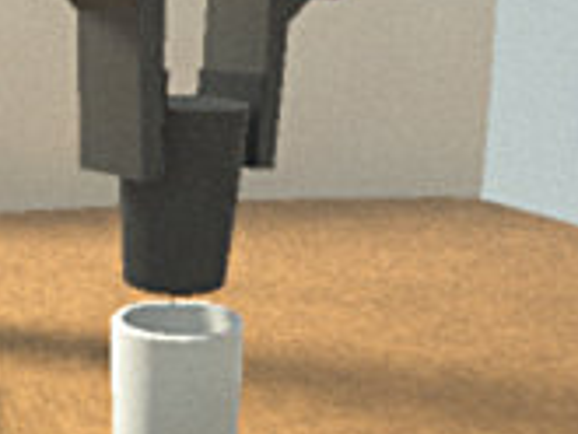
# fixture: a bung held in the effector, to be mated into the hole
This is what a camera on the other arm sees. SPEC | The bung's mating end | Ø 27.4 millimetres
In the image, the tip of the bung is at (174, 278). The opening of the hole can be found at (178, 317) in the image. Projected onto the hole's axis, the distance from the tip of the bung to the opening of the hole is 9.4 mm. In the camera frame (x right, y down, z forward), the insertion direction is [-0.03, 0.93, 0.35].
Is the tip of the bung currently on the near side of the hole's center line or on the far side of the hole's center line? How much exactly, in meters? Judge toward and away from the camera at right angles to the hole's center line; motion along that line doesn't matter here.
Hard to tell from this view: somewhere between 0.0100 m to the near side and 0.0030 m to the far side. A closer look or another angle would help.
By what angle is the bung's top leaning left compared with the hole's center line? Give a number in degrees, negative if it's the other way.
-2
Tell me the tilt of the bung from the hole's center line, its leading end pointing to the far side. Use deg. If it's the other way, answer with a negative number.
5
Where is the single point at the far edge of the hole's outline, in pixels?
(178, 301)
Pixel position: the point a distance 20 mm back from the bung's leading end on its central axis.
(178, 197)
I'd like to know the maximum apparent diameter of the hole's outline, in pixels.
115
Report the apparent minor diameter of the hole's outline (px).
34
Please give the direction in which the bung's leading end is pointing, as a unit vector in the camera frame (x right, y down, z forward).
[-0.06, 0.90, 0.43]
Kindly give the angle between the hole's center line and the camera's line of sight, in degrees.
73
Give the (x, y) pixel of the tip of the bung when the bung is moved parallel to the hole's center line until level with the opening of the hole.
(173, 316)
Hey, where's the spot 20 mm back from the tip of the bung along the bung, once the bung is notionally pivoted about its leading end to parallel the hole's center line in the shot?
(176, 195)
